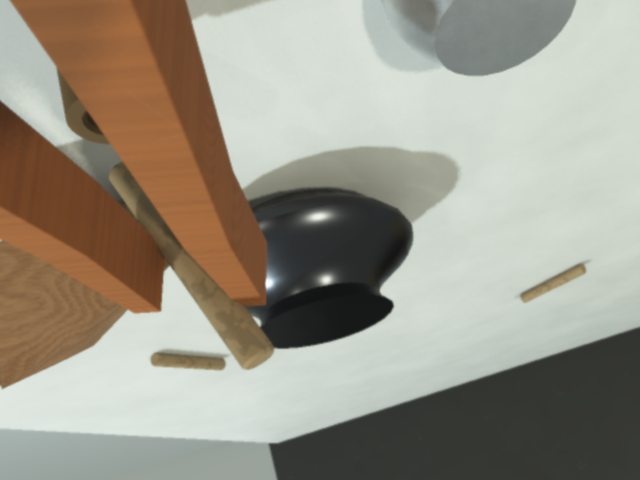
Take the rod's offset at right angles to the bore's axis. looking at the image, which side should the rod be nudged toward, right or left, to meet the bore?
left
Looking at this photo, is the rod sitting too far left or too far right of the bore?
It's sitting too far right.
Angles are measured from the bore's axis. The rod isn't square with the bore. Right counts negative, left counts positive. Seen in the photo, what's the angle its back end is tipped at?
-20°
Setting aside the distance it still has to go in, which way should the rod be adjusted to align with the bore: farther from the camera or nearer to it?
Nearer
